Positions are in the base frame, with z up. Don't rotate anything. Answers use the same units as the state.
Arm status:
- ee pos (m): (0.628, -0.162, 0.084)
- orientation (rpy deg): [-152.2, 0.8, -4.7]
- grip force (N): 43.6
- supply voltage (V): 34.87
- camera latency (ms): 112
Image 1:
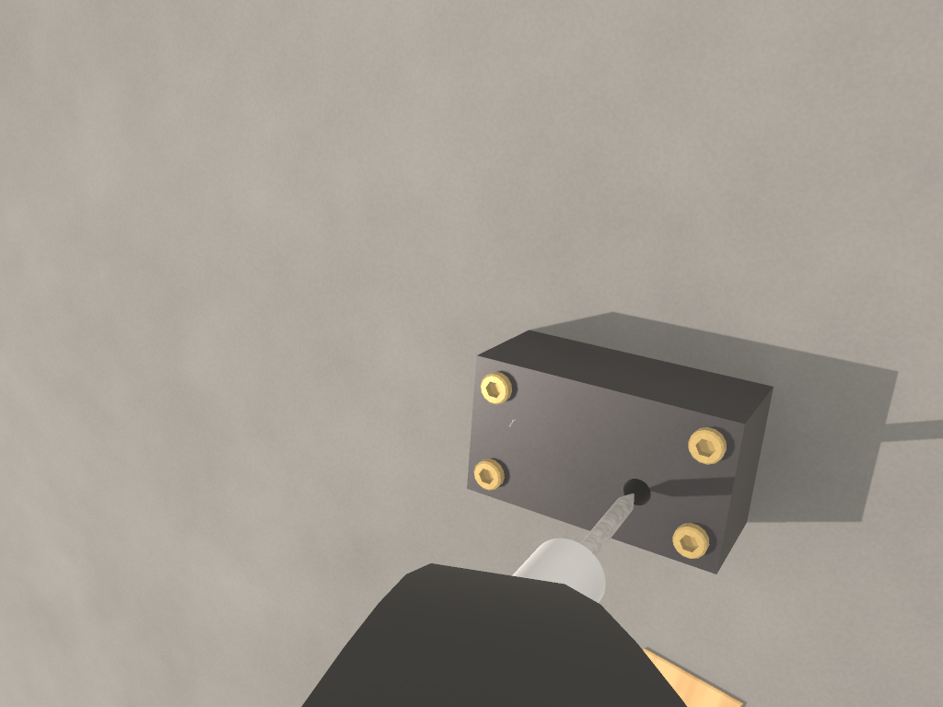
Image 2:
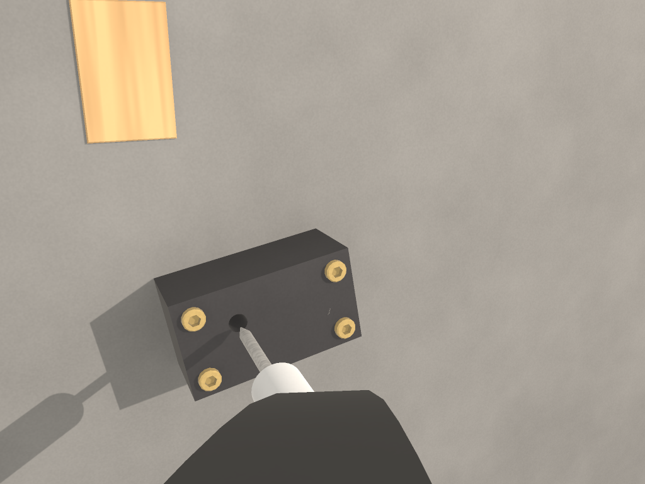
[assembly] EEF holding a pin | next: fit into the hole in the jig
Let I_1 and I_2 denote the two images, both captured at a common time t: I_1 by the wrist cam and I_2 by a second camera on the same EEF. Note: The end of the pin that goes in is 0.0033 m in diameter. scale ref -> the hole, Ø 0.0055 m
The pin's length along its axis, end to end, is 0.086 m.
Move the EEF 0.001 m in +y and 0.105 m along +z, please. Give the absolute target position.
(0.628, -0.161, 0.189)
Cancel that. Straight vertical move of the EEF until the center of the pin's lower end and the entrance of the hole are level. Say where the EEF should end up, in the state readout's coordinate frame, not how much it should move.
(0.628, -0.162, 0.082)
